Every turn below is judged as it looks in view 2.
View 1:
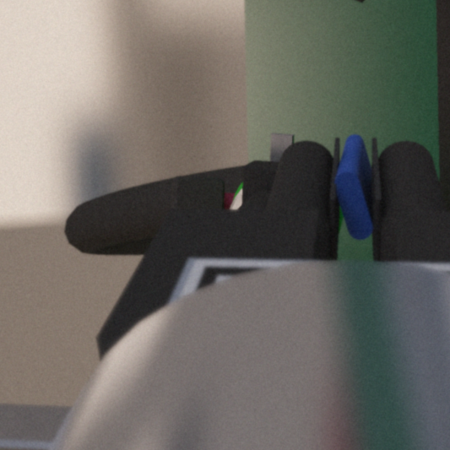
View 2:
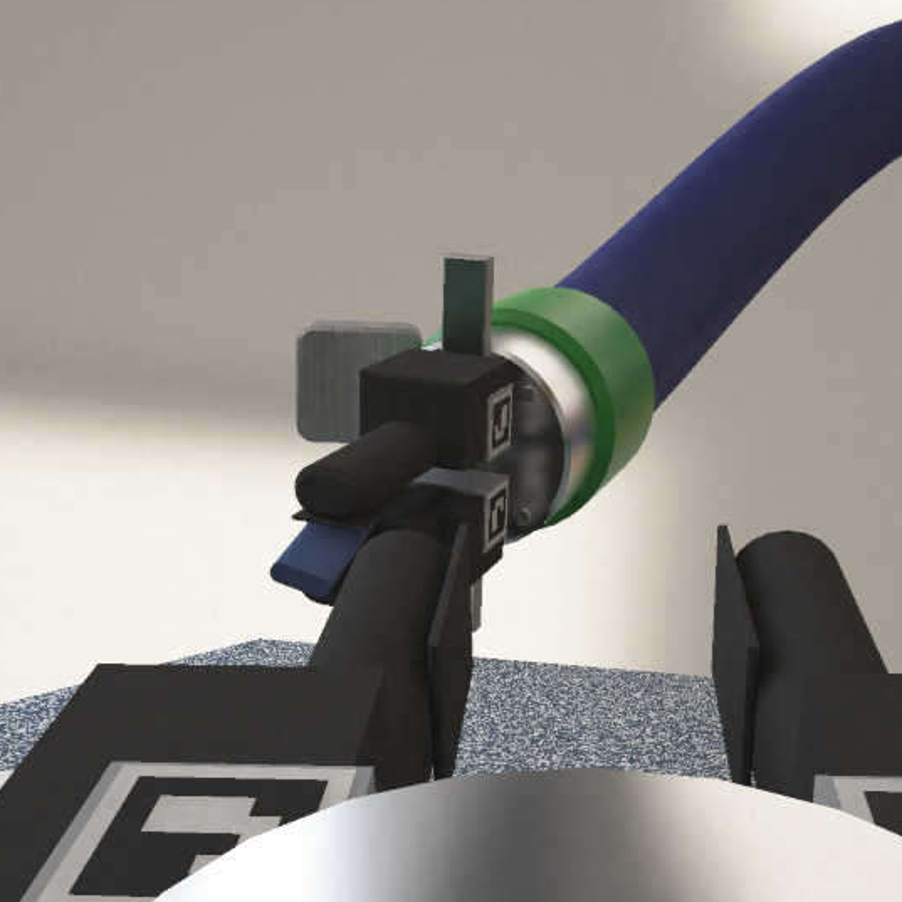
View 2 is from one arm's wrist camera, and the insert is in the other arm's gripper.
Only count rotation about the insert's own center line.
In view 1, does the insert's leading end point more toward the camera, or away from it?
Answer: away
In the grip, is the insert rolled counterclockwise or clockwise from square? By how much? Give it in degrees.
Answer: clockwise, 16°
